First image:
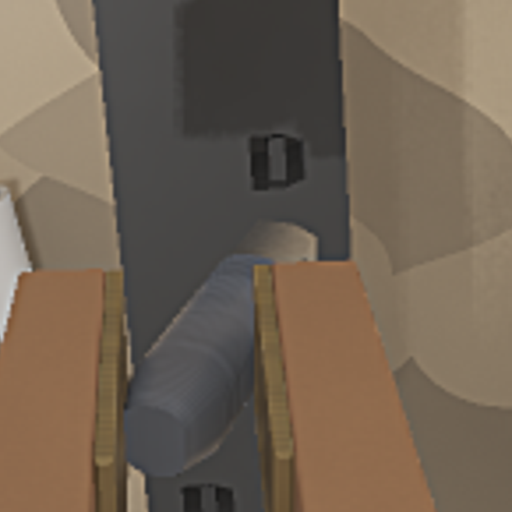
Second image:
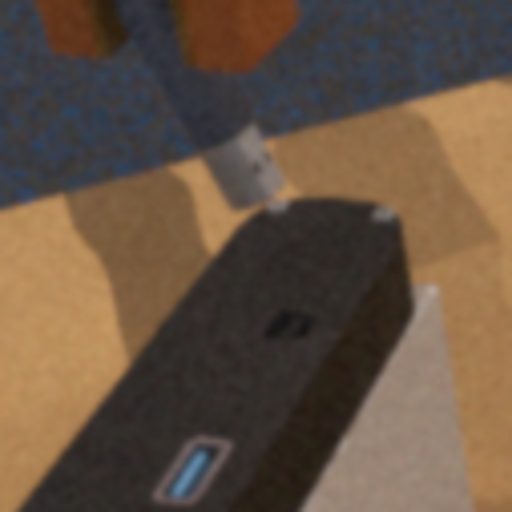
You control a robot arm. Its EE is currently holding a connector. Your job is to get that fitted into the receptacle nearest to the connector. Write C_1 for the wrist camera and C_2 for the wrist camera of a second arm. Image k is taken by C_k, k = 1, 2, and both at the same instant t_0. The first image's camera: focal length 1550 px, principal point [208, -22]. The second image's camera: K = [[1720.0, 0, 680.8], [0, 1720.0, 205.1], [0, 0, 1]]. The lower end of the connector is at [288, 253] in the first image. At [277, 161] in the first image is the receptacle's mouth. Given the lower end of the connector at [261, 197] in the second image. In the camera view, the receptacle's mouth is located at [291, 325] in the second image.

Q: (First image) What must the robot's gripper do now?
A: Swing the connector's rear end 21° to the right and 7° away from the viewer, pivoting on its tip. Turn it 3° anticlockwise, as seen from its rear end. Shift the connector 0.5 mm to the right and 0.6 mm away from the viewer. Then slide it straight in.
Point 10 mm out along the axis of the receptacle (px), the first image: [283, 195]
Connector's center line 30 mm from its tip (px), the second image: [171, 36]
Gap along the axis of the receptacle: 26.1 mm
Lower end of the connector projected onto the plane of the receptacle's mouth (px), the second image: [289, 323]
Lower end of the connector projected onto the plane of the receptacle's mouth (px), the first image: [273, 158]
